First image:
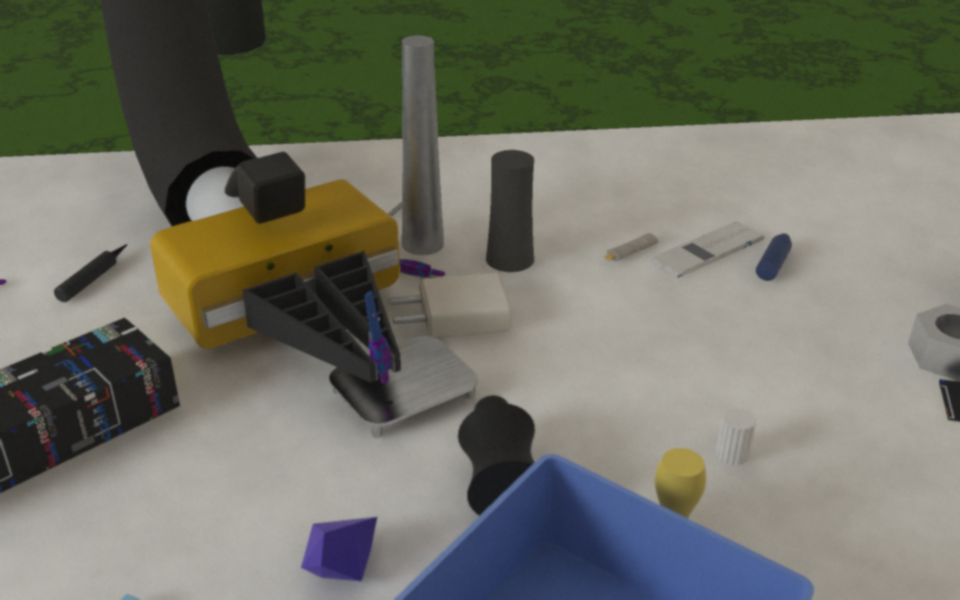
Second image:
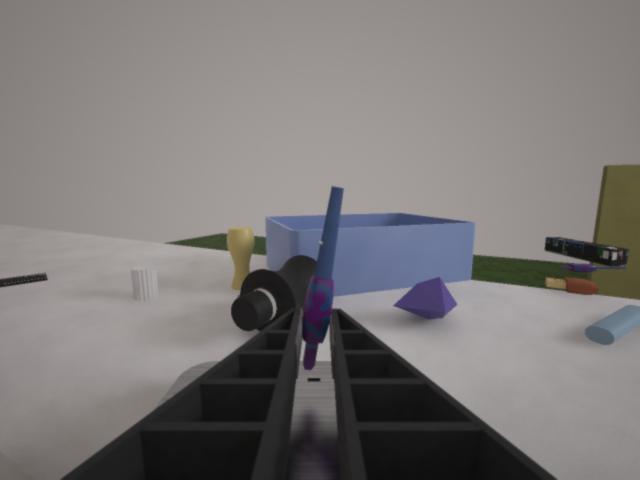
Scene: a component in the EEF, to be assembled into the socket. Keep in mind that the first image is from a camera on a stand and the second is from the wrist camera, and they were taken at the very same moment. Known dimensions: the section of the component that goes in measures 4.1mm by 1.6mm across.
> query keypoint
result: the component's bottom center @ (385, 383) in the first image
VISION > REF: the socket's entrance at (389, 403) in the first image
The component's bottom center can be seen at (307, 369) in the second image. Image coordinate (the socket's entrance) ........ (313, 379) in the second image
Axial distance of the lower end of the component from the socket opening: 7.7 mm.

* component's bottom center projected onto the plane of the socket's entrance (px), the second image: (307, 390)
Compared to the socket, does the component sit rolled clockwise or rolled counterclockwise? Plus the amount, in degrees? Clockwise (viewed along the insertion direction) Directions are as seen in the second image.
Unclear from this view: somewhere between 8 degrees clockwise and 26 degrees counterclockwise. A closer look or another angle would help.
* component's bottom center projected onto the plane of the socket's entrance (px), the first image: (386, 395)
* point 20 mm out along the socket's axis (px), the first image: (387, 370)
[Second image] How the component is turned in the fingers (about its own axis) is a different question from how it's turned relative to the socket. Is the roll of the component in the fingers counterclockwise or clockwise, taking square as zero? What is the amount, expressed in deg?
Hard to tell from this view: somewhere between 9 degrees clockwise and 25 degrees counterclockwise. I'd look again from closer, or from another side.
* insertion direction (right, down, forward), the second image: [0.00, 0.99, 0.16]
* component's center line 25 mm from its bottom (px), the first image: (379, 348)
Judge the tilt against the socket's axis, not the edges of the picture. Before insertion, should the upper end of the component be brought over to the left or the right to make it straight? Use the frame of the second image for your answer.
left
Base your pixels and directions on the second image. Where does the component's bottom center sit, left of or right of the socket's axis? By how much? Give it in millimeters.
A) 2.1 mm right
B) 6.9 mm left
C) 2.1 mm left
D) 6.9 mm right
C
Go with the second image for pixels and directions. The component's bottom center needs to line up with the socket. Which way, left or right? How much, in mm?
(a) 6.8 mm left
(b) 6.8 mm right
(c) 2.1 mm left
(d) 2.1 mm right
d
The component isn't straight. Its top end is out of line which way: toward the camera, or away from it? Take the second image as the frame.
away
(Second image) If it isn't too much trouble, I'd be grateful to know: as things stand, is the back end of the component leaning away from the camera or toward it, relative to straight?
Away
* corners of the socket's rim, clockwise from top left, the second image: (307, 377), (320, 377), (320, 381), (307, 381)
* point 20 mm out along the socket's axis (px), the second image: (313, 327)
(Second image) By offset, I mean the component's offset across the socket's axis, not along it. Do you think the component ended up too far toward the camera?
Yes
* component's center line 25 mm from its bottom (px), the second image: (319, 296)
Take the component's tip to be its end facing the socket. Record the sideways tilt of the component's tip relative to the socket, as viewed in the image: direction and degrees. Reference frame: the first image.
Right, 5°
